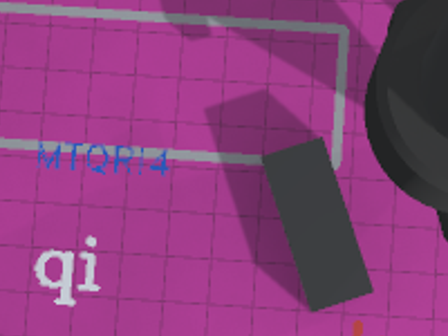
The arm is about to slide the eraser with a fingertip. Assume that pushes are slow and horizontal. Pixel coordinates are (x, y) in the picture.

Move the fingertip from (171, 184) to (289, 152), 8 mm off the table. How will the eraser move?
It slides, and turns clockwise by about 20° (seen from above).
